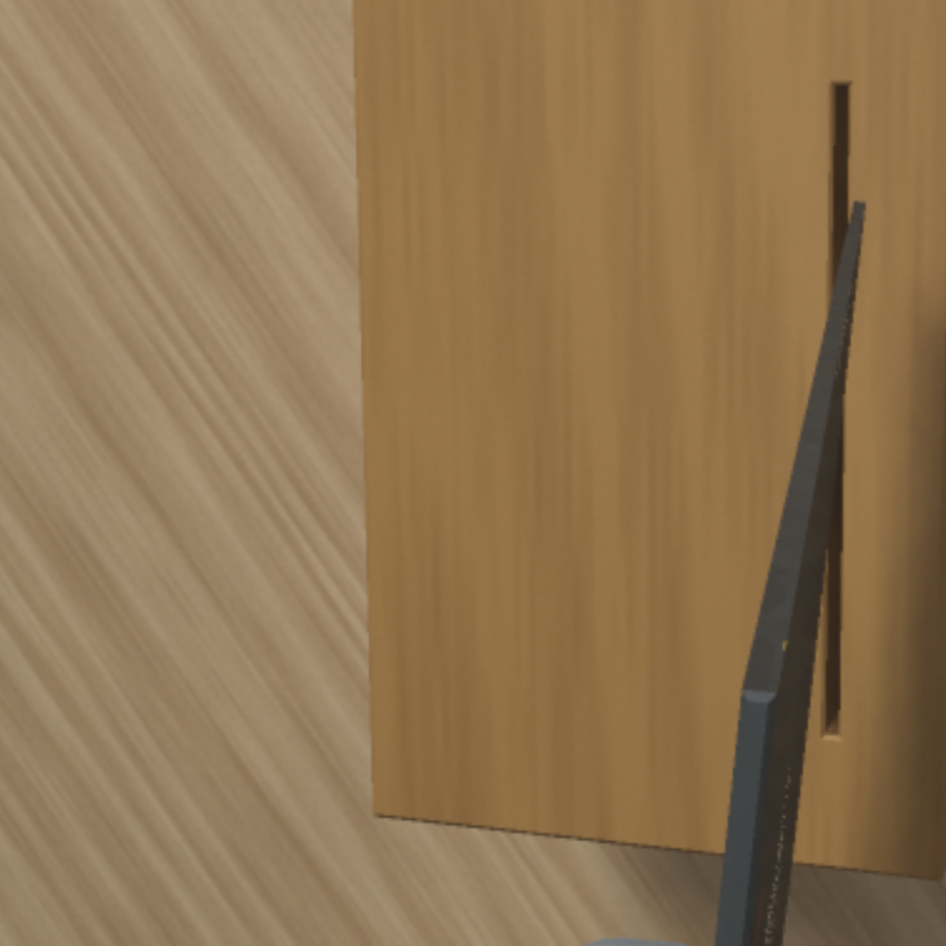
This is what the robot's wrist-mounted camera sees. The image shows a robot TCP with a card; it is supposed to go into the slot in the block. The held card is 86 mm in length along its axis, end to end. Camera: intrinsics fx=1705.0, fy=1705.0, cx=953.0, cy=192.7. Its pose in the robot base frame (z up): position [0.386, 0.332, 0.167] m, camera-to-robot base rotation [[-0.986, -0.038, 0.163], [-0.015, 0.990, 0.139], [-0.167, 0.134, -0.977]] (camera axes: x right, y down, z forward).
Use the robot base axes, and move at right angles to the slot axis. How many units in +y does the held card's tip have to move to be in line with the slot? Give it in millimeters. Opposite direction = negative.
-8
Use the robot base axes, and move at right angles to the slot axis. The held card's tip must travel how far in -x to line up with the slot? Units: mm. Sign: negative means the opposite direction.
-1
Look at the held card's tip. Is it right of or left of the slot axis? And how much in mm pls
right, 1 mm
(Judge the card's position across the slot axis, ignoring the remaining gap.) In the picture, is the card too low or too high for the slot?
It's too low in the picture.
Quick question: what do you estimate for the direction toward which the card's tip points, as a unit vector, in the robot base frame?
[0.19, 0.00, -0.98]
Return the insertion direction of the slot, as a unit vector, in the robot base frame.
[0.00, 0.00, -1.00]
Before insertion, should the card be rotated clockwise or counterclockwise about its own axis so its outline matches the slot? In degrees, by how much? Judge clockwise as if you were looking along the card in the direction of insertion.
counterclockwise, 5°
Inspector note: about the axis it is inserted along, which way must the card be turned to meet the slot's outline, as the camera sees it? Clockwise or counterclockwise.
counterclockwise
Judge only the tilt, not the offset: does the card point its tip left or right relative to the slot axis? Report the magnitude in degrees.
left, 11°
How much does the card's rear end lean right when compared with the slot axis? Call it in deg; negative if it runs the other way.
11
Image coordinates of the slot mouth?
[836, 420]
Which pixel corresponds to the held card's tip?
[821, 545]
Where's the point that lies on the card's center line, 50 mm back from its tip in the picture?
[768, 903]
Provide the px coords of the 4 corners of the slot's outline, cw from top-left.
[833, 98], [848, 99], [838, 725], [824, 724]
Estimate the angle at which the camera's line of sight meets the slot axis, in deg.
20°
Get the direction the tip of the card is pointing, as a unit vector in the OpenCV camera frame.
[-0.02, -0.14, 0.99]
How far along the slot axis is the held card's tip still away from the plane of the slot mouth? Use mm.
8 mm
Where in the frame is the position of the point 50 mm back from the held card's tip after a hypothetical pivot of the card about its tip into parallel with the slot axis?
[572, 892]
